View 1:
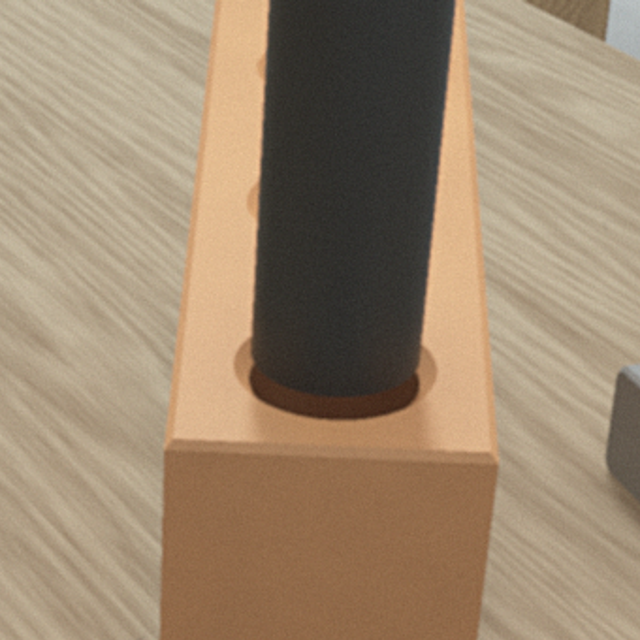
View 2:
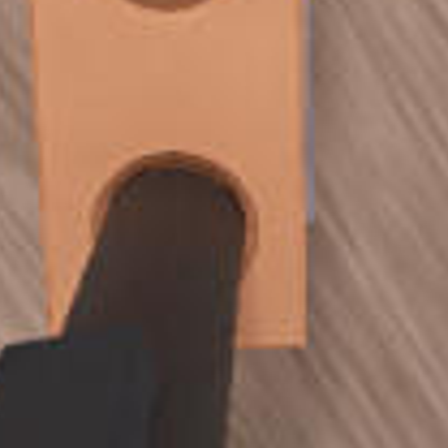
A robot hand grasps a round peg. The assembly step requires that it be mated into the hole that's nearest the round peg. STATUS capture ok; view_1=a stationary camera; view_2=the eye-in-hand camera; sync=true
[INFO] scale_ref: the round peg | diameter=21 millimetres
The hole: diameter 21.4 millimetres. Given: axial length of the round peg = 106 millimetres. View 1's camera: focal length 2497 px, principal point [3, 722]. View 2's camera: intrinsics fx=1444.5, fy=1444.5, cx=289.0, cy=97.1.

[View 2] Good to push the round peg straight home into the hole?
Yes. It's lined up and straight, so push it straight in.
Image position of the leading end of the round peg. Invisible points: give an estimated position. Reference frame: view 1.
[335, 353]
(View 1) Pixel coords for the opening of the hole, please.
[335, 366]
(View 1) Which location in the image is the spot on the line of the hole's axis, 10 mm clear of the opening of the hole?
[340, 295]
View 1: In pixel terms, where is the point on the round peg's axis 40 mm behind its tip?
[358, 46]
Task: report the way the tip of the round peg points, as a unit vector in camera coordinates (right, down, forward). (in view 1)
[0.02, 0.78, 0.63]
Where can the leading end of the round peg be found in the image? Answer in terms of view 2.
[173, 236]
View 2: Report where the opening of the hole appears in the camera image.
[174, 232]
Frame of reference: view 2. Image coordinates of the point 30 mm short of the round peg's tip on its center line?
[155, 314]
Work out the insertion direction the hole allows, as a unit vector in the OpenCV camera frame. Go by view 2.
[0.00, -0.25, 0.97]
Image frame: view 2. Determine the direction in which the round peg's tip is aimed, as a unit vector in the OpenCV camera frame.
[0.00, -0.24, 0.97]
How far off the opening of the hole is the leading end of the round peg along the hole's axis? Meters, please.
0.0019 m
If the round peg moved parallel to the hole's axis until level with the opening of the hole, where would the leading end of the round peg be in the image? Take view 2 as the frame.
[174, 231]
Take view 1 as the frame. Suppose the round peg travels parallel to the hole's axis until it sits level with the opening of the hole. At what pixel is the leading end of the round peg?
[334, 366]
